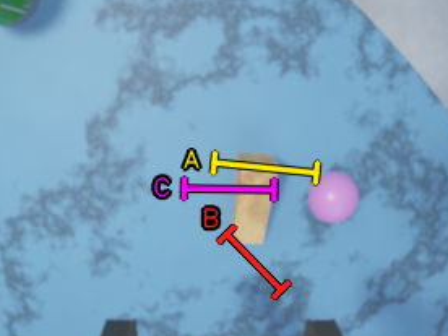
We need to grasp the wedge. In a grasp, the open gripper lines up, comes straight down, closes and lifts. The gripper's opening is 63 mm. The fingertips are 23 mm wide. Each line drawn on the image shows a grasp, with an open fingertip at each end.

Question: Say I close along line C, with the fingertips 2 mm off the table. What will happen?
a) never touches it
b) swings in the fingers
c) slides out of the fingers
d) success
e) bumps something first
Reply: d
